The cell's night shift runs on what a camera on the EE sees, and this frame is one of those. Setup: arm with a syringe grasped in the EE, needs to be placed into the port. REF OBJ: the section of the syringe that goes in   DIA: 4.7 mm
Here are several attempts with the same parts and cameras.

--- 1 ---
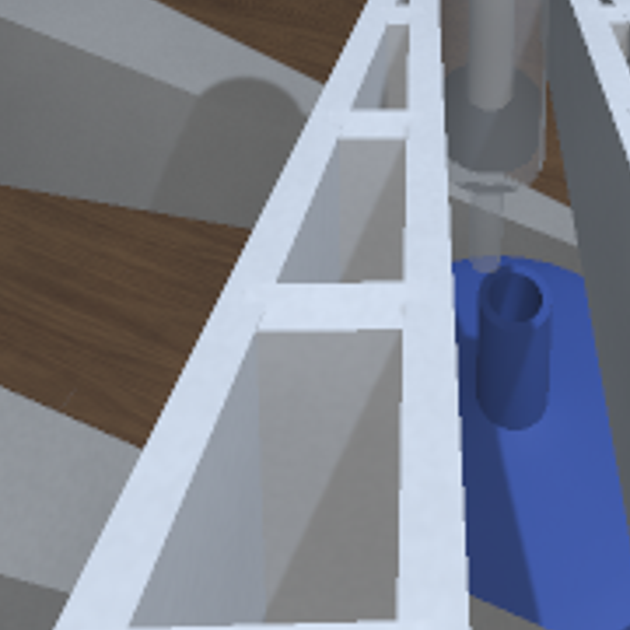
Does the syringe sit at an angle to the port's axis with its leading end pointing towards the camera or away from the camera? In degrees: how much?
0 degrees
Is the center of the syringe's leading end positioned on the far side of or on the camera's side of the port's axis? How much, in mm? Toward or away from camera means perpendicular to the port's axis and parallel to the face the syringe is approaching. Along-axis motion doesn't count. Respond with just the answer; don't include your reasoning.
Far side, 4 mm

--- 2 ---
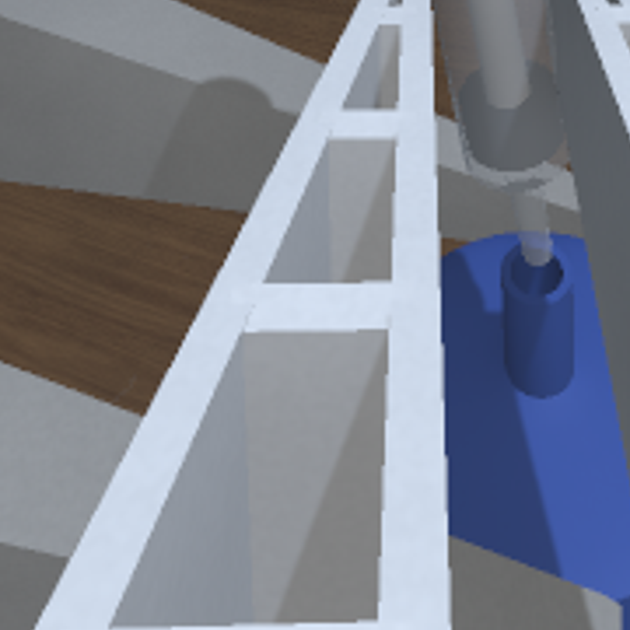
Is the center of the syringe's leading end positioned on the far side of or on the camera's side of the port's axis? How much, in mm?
Far side, 1 mm

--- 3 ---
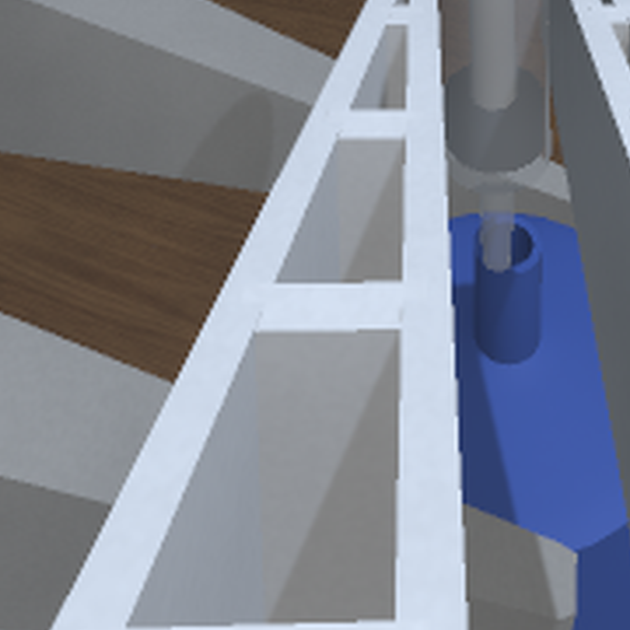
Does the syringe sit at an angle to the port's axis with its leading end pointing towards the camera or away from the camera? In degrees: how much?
0 degrees
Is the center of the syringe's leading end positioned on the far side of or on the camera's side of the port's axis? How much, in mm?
Camera's side, 5 mm

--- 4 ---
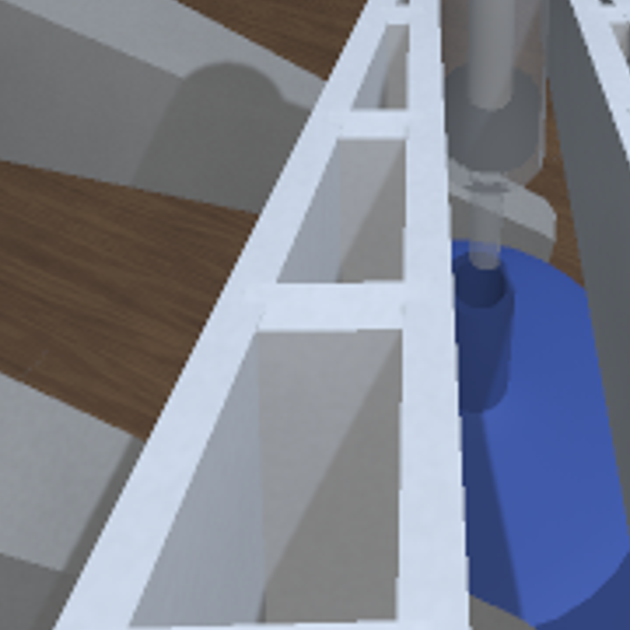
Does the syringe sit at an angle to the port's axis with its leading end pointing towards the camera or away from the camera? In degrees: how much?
0 degrees
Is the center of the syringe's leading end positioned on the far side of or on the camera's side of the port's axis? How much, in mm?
Far side, 3 mm

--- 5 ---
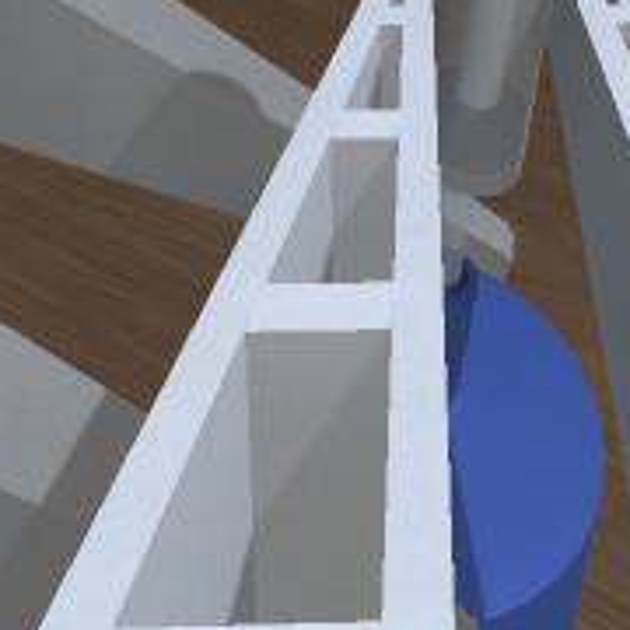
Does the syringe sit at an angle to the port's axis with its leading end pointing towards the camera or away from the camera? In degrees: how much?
0 degrees
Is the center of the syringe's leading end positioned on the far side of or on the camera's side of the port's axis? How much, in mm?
0 mm

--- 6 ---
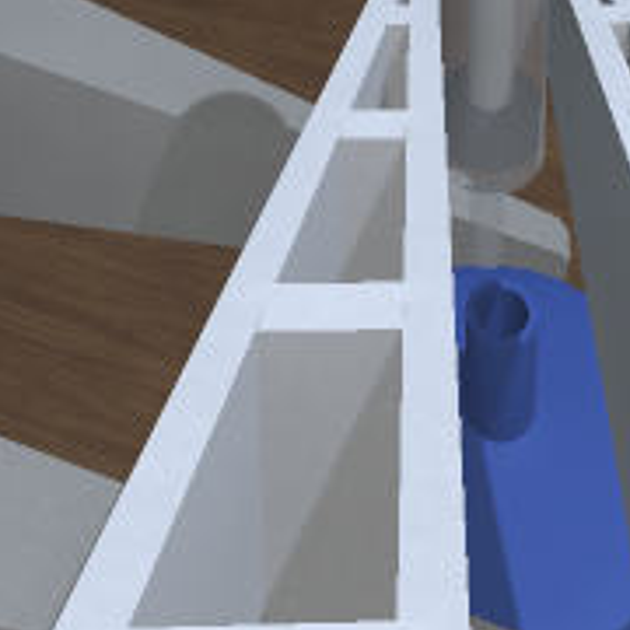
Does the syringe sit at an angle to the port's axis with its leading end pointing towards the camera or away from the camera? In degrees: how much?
0 degrees
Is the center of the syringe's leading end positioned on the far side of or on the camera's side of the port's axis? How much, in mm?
Far side, 4 mm

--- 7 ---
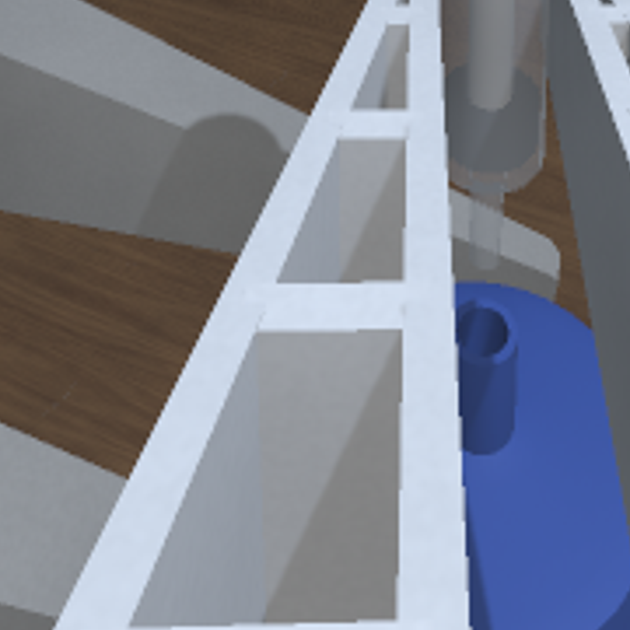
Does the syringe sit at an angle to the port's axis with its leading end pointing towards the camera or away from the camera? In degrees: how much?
0 degrees
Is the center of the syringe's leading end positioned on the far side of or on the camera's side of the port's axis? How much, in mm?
0 mm

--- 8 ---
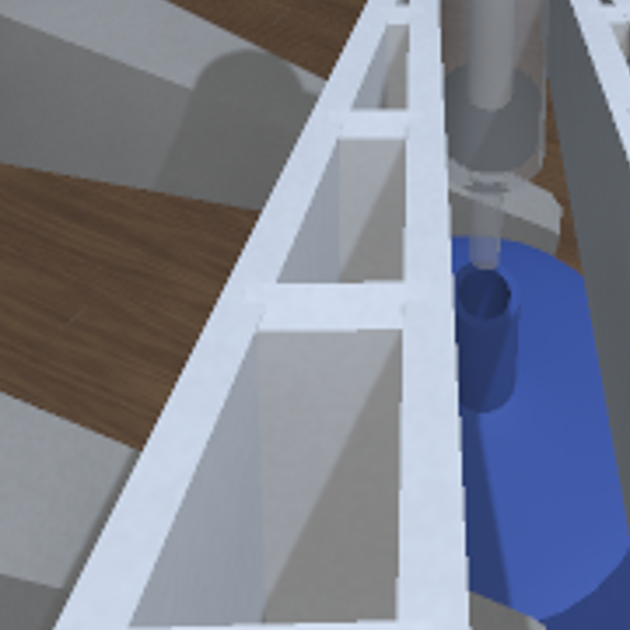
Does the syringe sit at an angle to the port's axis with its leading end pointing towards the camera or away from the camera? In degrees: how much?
Towards, 4 degrees
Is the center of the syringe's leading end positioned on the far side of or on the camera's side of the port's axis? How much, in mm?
Far side, 1 mm
